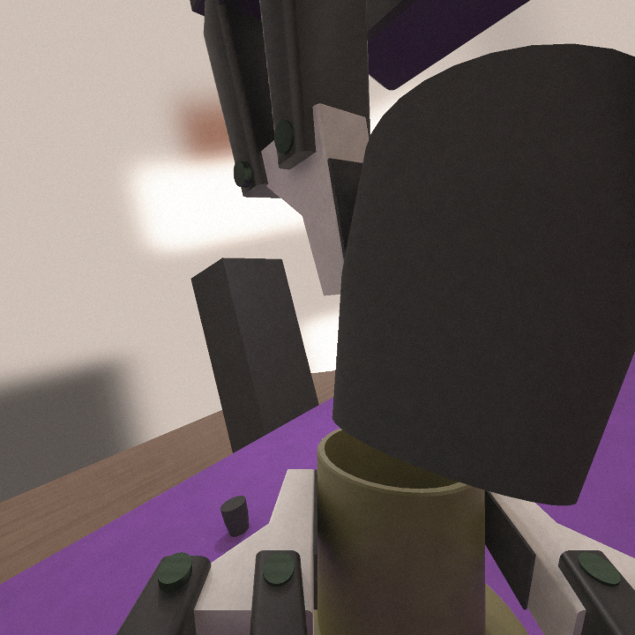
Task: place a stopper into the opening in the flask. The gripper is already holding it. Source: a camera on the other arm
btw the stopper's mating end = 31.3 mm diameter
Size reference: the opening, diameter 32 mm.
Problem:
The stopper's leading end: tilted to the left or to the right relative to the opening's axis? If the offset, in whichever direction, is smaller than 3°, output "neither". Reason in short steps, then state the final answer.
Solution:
Leading end at [436, 445]
30 mm back along its center line: [481, 211]
If it were straight, that would be at [435, 191]
The difference has a component of 53.4 px to the right
At about 8.87 px/mm, that's 53.4 / 8.87 = 6.0 mm
Its tail end leans asin(6.0 / 30) = 12° that way, so its leading end points to the left
Final answer: Left
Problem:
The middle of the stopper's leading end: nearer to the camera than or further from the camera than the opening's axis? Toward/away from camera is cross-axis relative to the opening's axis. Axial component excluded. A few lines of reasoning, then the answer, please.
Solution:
Leading end at [436, 445], opening at [395, 448]
Gap along the axis ≈ 14.2 mm
Pushed straight in, it lands at [436, 568]
Its miss has a component of 101.7 px nearer to the camera
Scale that way ≈ 3.16 px/mm
Offset = 101.7 / 3.16 = 32.2 mm
Final answer: Nearer
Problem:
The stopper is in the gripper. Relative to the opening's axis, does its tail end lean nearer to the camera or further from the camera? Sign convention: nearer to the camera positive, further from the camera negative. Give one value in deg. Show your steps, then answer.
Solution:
If it were straight, the stopper would be seen about 69° from end-on
It's seen about 81° from end-on
Its tail end leans 81 - 69 = 12° further from the camera, so its leading end points nearer to the camera
Final answer: -12
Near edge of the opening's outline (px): [391, 486]
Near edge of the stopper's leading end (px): [456, 481]
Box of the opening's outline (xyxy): [324, 424, 474, 488]
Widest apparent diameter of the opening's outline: 151 px
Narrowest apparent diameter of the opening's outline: 62 px
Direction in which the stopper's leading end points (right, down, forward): [-0.25, 0.96, -0.13]
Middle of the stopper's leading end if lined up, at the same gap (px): [394, 385]
